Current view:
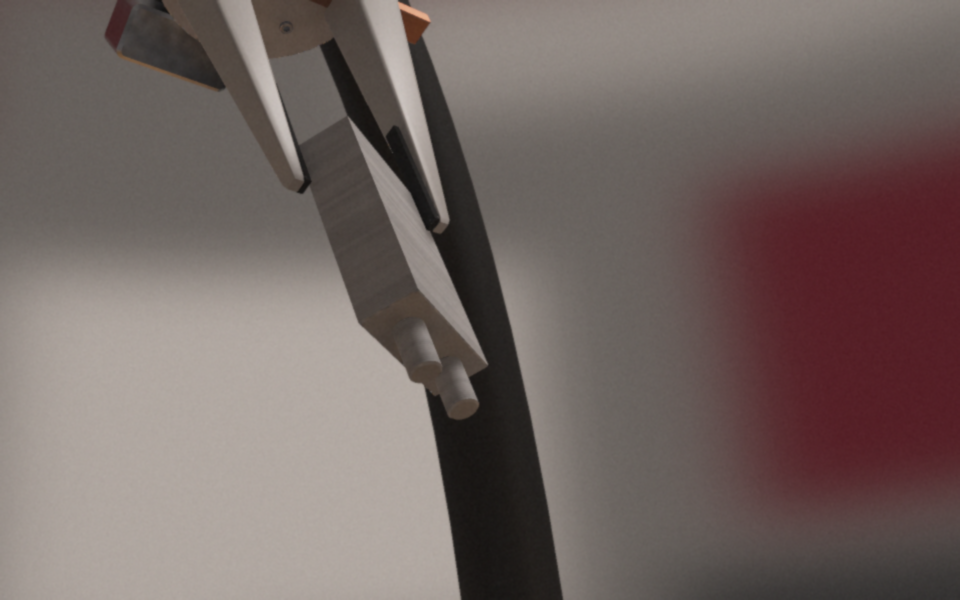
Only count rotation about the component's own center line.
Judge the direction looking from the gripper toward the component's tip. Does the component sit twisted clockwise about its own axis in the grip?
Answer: No

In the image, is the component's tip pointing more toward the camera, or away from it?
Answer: Toward

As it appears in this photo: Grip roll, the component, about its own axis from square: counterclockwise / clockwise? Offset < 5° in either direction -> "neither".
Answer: Clockwise

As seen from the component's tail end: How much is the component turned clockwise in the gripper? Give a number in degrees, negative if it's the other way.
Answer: -27.9
